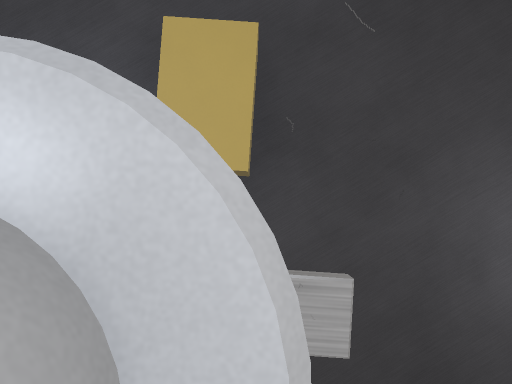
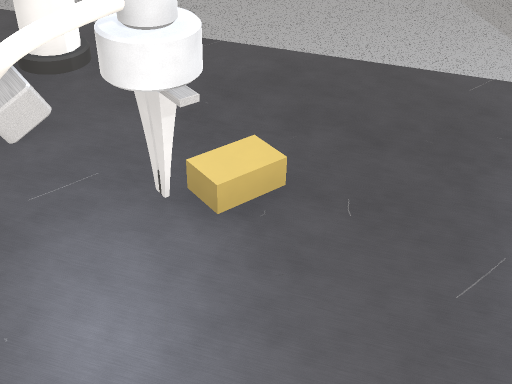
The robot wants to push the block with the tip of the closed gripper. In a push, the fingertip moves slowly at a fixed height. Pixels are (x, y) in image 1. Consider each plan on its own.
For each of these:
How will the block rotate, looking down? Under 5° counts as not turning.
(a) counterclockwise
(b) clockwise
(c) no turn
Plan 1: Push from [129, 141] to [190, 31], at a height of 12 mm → b
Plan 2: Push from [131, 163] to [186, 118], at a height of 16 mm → a
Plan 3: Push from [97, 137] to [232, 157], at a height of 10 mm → a
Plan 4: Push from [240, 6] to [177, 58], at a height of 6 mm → a
